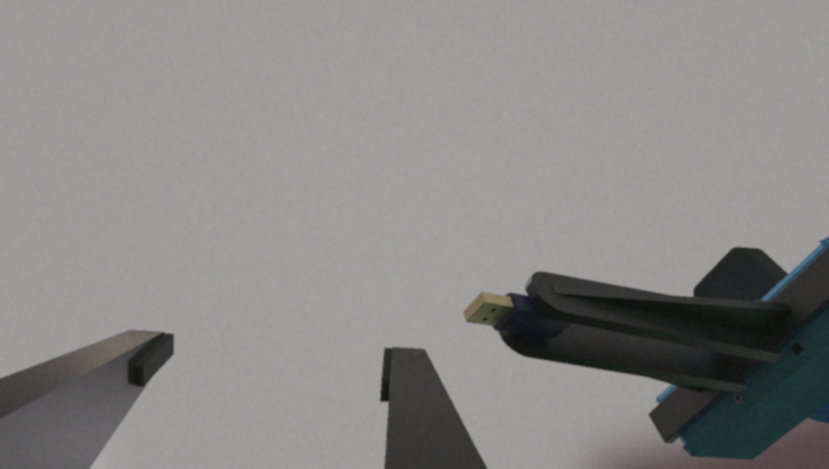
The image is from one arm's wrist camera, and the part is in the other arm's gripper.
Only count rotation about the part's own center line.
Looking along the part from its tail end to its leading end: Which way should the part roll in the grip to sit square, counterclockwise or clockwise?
Clockwise
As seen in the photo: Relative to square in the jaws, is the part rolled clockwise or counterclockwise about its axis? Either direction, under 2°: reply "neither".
Clockwise
